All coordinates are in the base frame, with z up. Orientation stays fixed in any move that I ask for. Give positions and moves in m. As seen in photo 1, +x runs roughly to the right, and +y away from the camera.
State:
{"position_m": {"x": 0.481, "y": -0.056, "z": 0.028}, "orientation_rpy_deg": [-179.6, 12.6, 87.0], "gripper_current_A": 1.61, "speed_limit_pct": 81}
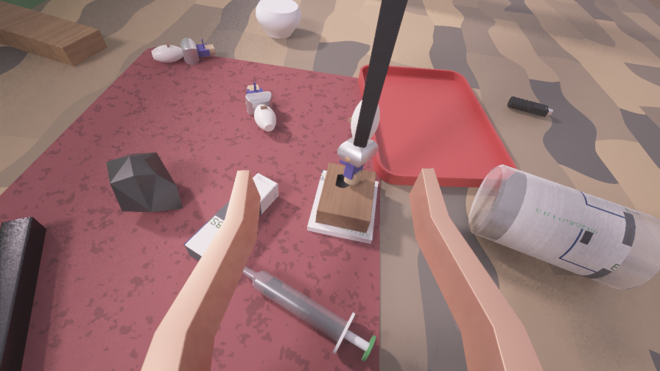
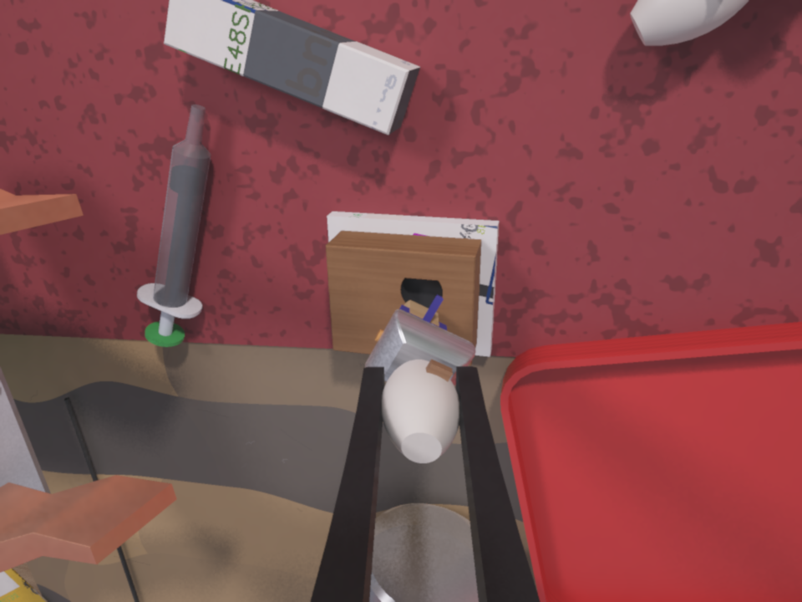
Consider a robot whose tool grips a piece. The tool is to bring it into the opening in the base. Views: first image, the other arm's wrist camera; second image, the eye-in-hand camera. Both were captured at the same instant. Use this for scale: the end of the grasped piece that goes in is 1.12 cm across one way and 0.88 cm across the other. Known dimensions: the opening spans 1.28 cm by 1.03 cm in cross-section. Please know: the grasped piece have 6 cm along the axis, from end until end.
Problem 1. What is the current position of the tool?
{"x": 0.481, "y": -0.056, "z": 0.028}
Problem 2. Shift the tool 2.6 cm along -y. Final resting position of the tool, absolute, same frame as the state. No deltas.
{"x": 0.481, "y": -0.082, "z": 0.028}
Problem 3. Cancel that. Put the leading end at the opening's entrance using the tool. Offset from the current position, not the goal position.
{"x": -0.006, "y": 0.000, "z": -0.003}
